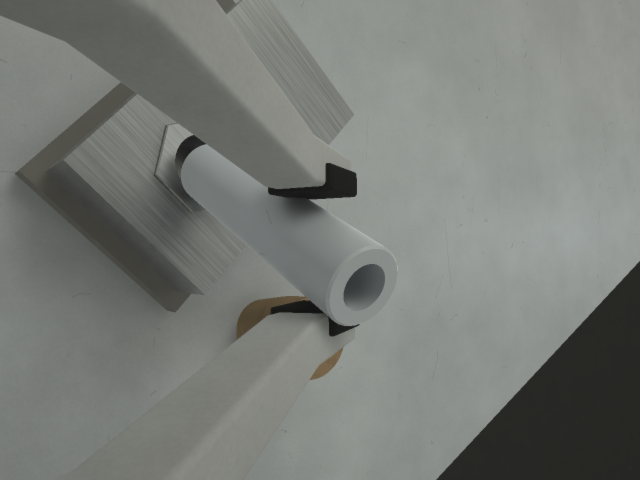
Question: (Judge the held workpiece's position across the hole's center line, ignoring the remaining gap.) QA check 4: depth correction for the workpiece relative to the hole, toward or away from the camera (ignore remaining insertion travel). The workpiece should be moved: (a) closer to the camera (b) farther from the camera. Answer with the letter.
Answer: b
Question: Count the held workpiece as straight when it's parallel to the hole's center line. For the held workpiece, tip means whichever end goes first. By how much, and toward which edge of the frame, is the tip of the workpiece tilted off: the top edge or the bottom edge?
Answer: 23° toward the top edge
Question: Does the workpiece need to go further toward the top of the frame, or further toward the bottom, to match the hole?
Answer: Further toward the top
